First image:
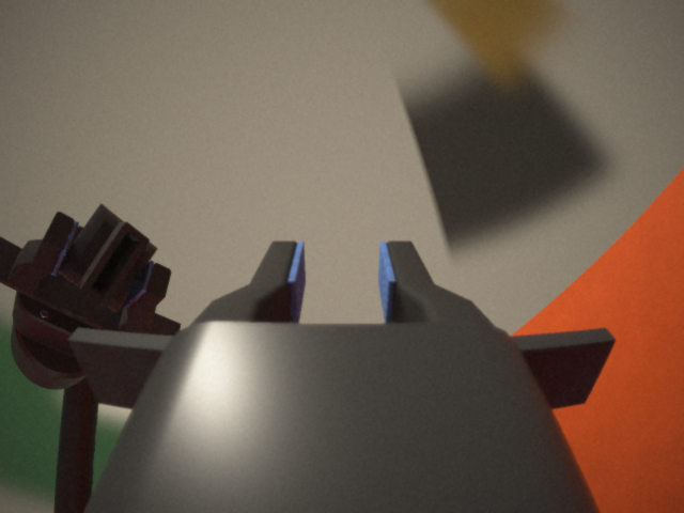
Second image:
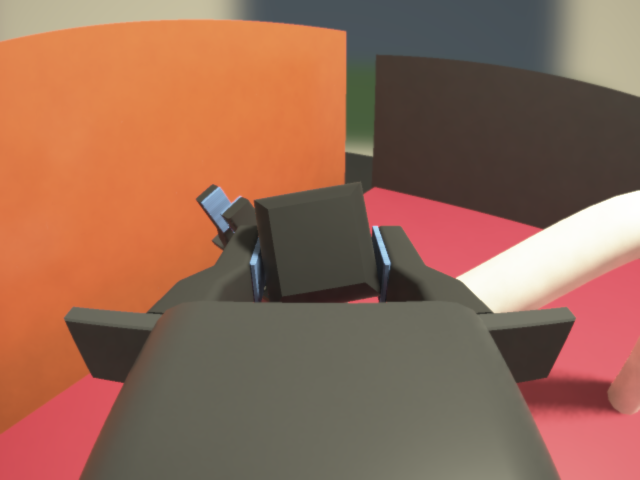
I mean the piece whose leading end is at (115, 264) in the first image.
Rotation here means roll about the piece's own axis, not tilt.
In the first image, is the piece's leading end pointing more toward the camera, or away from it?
toward
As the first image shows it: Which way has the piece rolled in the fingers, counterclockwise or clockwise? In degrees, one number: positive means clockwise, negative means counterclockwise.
9.6
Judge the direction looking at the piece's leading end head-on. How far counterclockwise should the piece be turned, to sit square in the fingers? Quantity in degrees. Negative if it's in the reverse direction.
9.6
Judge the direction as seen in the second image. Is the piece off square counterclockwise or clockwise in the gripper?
counterclockwise
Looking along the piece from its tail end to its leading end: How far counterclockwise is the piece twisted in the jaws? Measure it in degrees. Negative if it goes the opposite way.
9.6
